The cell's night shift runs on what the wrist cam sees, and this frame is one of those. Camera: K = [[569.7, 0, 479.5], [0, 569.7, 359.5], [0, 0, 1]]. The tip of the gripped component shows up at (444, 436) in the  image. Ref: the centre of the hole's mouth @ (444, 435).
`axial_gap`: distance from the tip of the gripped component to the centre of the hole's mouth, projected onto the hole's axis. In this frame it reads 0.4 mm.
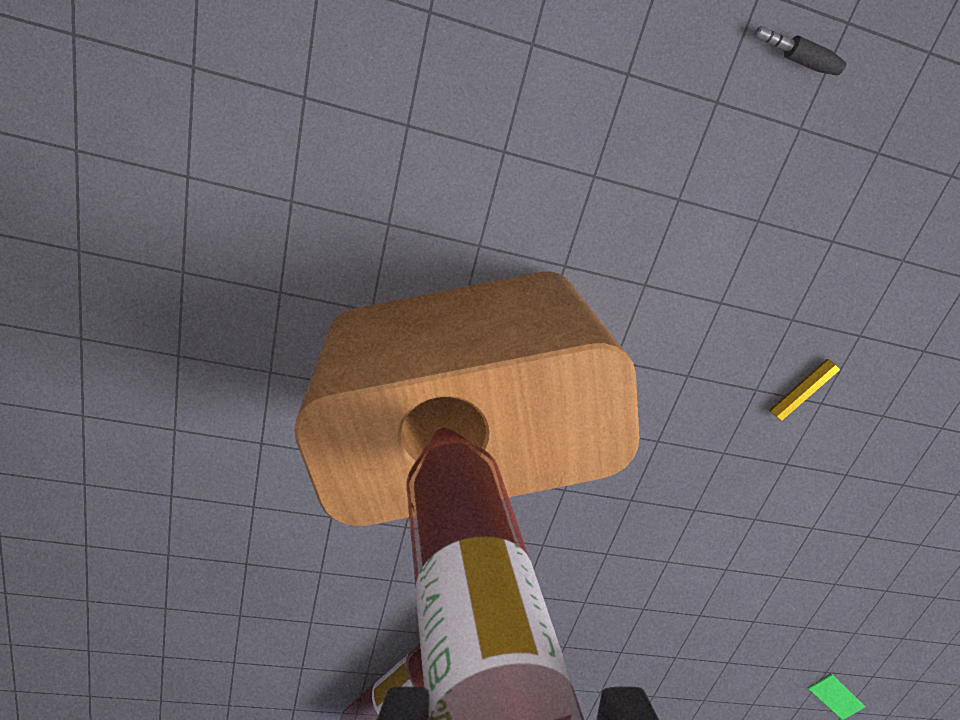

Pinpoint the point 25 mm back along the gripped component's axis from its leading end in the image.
(455, 490)
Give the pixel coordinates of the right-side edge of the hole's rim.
(486, 432)
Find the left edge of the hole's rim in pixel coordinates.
(401, 439)
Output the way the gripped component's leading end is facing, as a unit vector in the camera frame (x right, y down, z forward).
[-0.17, -0.42, 0.89]
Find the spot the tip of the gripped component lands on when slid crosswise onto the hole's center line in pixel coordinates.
(444, 436)
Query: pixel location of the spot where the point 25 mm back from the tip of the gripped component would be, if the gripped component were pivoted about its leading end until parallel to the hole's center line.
(448, 491)
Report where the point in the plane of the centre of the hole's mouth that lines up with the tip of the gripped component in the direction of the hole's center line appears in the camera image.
(444, 435)
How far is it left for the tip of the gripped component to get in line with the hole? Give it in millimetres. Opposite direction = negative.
0
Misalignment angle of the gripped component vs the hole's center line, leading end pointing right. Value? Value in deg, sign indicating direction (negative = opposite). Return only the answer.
-4
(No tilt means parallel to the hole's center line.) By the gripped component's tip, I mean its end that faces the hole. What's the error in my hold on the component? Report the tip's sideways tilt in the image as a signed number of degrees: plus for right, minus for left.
-4°
